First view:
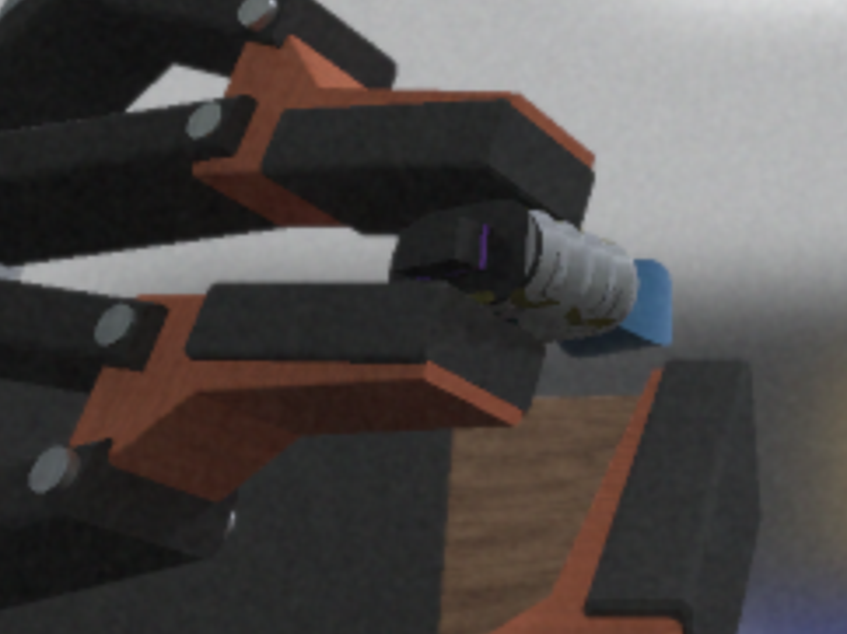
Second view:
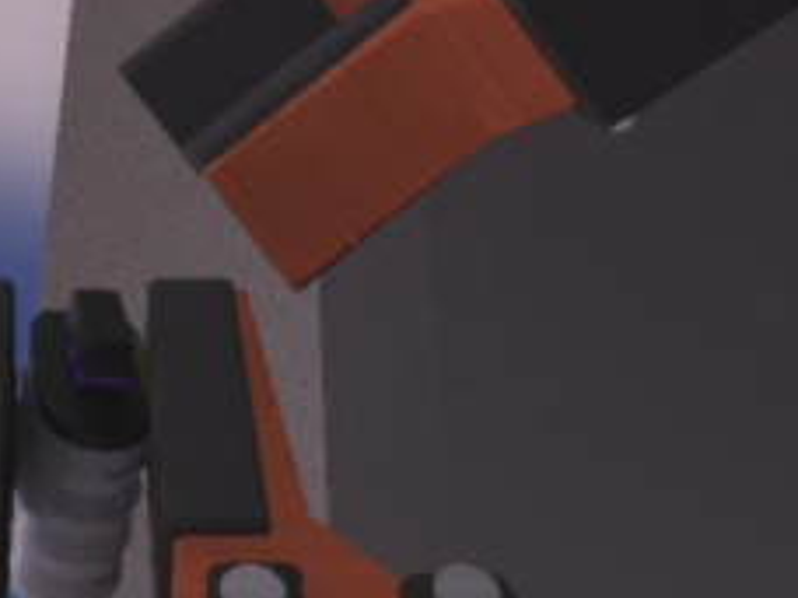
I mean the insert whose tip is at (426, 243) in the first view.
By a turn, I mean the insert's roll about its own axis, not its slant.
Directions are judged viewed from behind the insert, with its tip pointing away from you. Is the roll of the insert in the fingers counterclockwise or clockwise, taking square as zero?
Clockwise

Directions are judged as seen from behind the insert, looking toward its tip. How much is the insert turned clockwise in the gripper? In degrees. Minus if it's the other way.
9

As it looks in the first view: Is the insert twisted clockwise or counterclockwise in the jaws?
Counterclockwise
